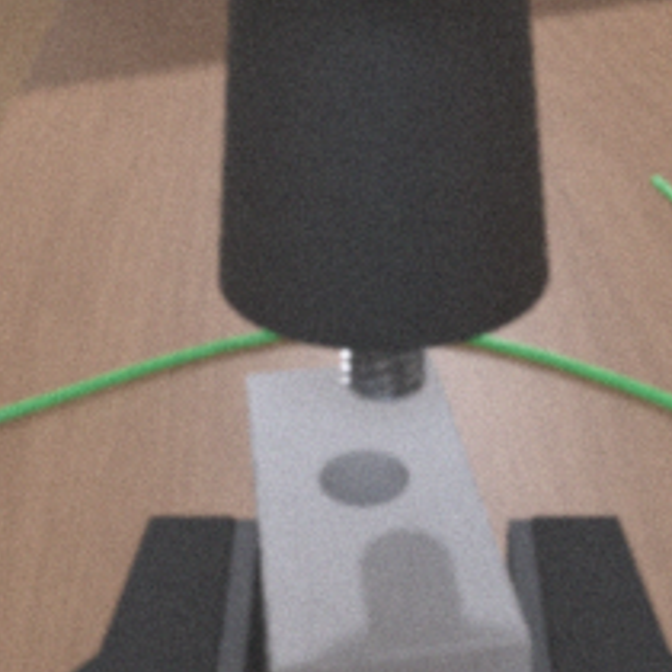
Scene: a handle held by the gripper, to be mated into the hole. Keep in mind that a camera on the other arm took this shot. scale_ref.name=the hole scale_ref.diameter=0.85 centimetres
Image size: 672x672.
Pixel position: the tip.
[385, 382]
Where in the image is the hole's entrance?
[363, 477]
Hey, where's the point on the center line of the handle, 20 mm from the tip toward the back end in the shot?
[382, 183]
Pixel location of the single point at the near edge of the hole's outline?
[364, 507]
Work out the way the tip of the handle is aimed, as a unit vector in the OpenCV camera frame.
[0.02, 0.95, 0.30]
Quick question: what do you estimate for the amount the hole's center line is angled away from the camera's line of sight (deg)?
53
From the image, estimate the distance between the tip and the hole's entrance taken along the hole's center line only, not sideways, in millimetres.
7.7
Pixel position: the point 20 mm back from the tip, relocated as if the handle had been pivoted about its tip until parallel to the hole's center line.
[380, 185]
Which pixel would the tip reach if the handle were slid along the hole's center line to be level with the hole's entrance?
[387, 452]
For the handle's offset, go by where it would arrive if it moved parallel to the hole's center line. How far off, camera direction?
3.7 mm too far from the camera.
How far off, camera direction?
3.7 mm too far from the camera.
